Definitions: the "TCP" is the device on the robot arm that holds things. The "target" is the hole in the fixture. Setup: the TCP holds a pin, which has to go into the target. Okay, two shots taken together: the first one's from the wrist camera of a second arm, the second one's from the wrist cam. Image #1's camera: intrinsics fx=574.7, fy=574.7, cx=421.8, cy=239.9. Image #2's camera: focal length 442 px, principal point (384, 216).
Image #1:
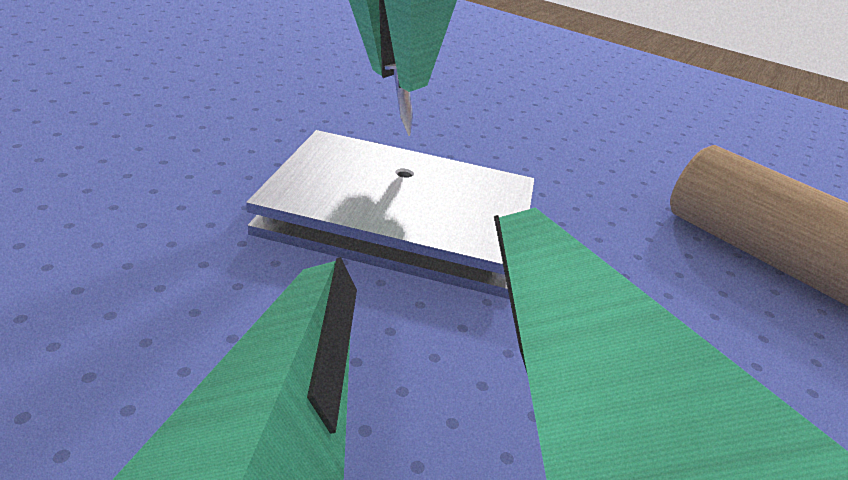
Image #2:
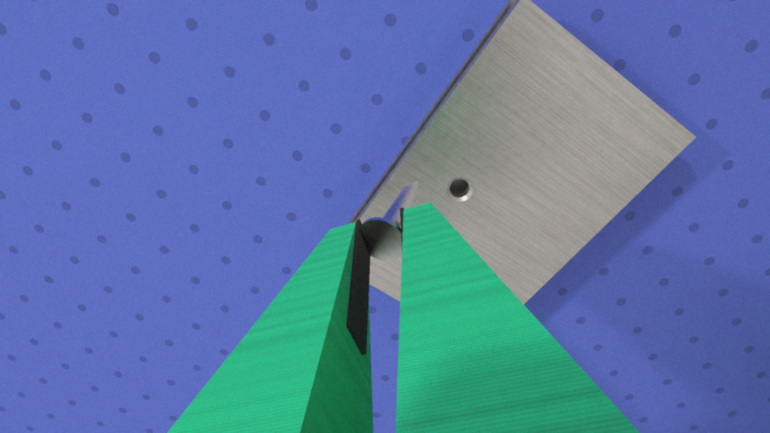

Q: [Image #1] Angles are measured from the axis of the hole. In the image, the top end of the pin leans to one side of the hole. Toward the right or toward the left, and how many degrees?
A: Toward the left, 15°

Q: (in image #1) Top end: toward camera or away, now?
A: away

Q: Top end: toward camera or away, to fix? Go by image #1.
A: toward

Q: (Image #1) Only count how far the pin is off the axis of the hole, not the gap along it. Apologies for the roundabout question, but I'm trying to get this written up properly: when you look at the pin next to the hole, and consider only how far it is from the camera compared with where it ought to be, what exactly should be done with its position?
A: Move it closer to the camera

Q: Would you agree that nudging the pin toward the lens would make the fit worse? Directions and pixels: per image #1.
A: No

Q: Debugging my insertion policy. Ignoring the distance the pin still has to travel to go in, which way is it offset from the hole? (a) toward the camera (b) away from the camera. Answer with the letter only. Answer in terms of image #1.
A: b
